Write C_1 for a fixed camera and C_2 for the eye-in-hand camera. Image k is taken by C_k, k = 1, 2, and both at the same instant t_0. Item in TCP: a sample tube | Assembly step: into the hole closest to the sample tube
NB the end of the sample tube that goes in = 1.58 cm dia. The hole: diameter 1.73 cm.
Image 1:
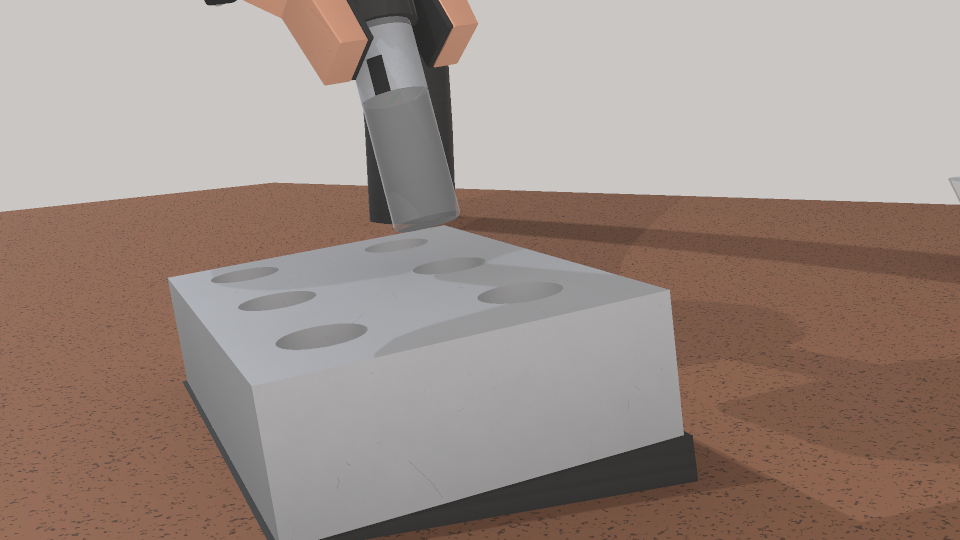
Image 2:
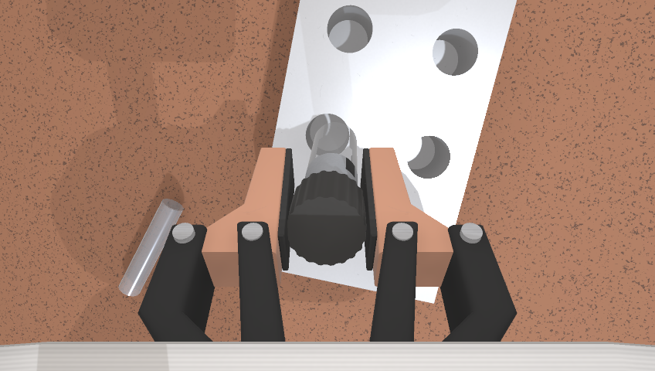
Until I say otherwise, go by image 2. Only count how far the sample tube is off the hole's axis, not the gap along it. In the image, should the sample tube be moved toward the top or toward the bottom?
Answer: Top
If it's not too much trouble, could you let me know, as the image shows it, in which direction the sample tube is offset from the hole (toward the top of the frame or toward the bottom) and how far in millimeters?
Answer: Toward the bottom of the frame, 2 mm
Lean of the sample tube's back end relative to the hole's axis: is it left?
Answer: Yes
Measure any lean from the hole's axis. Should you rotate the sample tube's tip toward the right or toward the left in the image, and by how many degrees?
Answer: Toward the left, 2°
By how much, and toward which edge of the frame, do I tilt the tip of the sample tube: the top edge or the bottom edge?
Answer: 16° toward the bottom edge
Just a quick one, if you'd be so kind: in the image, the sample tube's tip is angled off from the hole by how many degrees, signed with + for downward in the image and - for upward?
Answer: -16°
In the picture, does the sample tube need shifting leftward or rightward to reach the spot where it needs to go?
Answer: It needs shifting leftward.
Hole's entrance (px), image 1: (449, 265)
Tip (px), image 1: (428, 224)
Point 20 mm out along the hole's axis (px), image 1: (437, 181)
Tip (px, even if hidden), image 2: (335, 141)
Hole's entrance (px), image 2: (327, 135)
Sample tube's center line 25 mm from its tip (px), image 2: (332, 169)
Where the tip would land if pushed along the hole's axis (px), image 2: (335, 139)
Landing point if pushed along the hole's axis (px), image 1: (434, 267)
